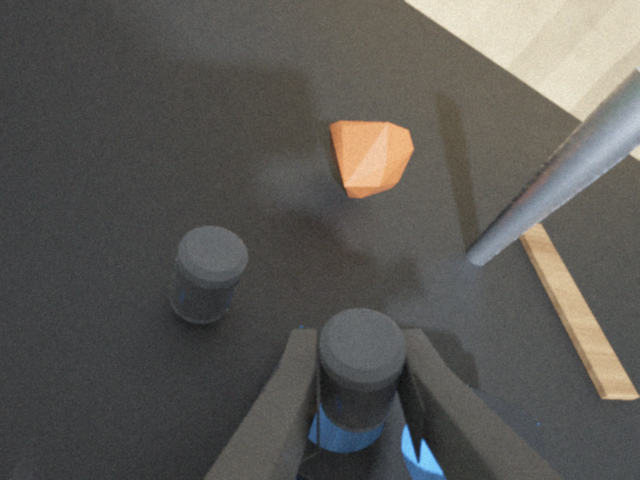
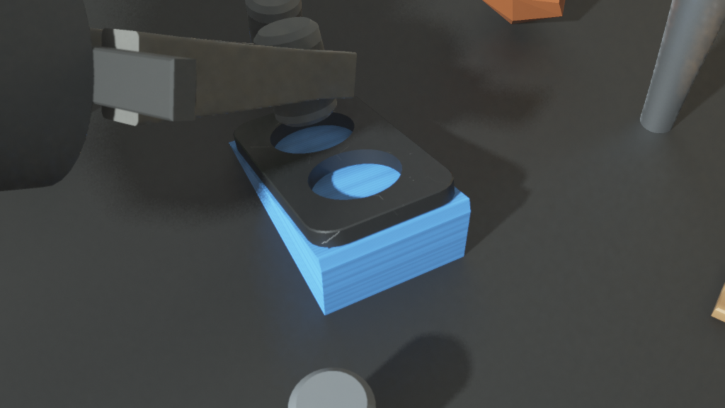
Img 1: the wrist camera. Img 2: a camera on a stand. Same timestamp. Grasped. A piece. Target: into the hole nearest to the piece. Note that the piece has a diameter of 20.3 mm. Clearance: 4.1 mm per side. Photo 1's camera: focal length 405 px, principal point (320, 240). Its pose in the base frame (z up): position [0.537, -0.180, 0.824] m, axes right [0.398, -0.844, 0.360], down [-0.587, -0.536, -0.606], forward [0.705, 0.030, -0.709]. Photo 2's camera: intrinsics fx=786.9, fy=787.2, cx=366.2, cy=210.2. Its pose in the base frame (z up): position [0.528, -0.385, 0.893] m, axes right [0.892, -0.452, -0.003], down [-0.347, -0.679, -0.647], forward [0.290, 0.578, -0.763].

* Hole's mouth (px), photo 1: (340, 402)
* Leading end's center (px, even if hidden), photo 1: (355, 399)
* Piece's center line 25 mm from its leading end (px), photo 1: (361, 349)
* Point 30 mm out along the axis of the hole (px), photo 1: (354, 345)
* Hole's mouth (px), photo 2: (312, 131)
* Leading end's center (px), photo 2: (307, 115)
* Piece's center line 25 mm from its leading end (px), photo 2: (288, 41)
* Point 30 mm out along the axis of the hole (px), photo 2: (294, 47)
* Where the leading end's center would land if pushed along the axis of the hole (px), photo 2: (312, 137)
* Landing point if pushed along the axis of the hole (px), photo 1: (351, 412)

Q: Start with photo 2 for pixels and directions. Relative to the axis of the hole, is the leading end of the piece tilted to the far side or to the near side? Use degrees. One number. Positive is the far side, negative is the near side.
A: -3

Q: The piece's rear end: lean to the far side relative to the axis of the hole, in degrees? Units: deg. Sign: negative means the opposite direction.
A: 3

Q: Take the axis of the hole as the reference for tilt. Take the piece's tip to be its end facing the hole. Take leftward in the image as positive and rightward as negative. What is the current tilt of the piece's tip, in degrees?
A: -3°

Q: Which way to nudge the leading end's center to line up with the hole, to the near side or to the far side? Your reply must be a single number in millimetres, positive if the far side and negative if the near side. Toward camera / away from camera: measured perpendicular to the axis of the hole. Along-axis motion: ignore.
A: 4

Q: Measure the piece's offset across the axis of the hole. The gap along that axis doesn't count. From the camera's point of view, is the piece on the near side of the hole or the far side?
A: The near side.

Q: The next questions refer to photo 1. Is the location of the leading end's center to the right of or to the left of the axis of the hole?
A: Right

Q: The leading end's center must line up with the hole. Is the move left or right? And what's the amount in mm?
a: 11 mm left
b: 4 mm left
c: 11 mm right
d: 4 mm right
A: b

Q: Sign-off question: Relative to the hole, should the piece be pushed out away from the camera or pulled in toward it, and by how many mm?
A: Out away from the camera, 2 mm

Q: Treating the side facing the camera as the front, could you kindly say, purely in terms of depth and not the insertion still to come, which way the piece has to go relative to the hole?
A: Toward the back
